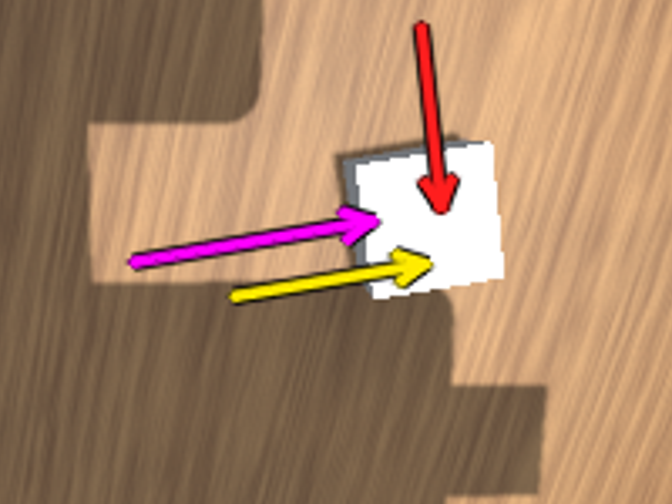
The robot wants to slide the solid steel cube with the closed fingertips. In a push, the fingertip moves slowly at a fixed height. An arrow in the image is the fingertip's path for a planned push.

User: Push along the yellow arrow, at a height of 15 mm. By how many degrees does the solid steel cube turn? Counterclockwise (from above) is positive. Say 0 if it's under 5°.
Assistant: 44
